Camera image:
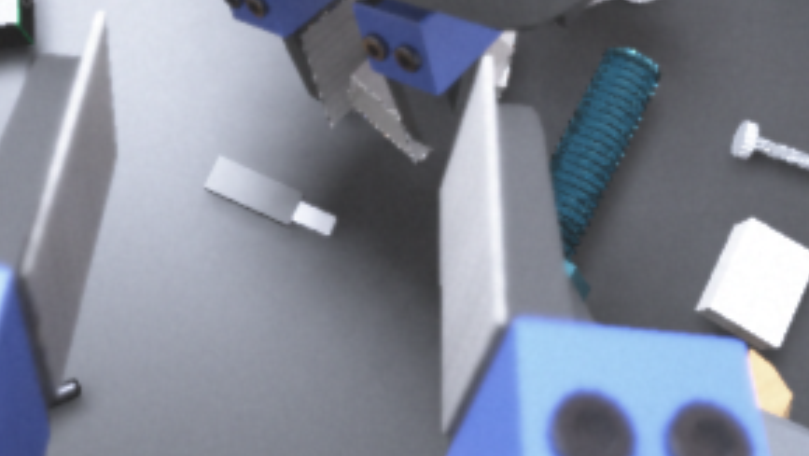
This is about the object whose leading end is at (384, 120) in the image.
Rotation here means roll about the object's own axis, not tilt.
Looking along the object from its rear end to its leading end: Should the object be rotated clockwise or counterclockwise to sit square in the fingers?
clockwise
